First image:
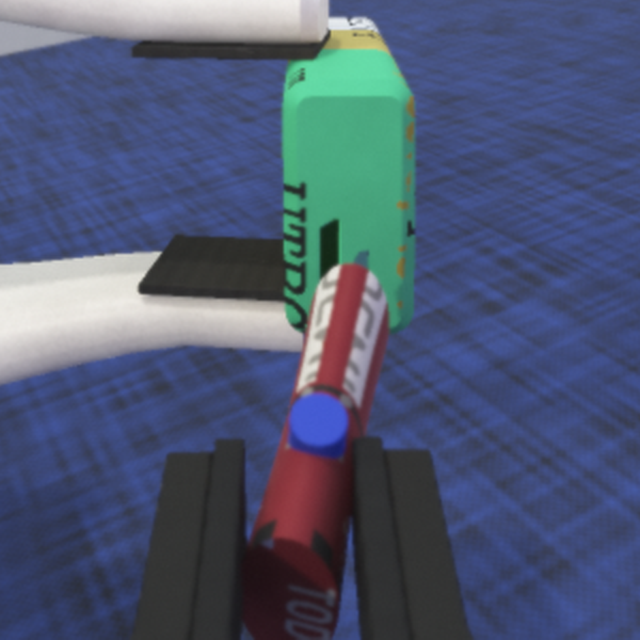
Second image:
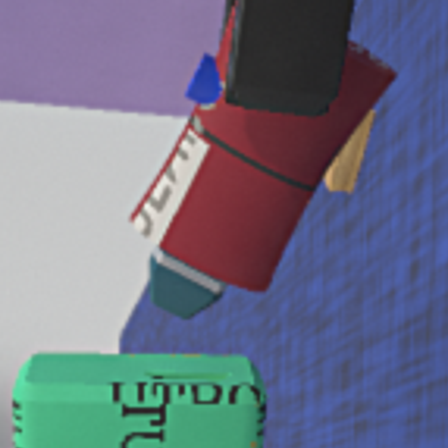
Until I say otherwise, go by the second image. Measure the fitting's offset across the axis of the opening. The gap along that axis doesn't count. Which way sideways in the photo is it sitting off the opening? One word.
left

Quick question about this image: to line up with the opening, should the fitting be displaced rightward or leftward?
It should be displaced rightward.

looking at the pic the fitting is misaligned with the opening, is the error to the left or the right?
to the left

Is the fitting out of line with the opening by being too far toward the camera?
No

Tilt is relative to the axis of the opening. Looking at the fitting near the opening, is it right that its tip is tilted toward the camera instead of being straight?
No

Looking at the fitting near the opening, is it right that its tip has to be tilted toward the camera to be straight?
Yes

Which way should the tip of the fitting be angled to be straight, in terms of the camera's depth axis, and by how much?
Toward the camera, 13°

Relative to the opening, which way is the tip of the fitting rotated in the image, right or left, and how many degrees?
Left, 25 degrees

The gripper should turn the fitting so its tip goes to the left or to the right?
So the tip goes to the right.

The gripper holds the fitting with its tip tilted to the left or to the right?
The tip is tilted to the left.

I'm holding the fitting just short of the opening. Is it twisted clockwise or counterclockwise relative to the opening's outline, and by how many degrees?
Clockwise, 6 degrees.
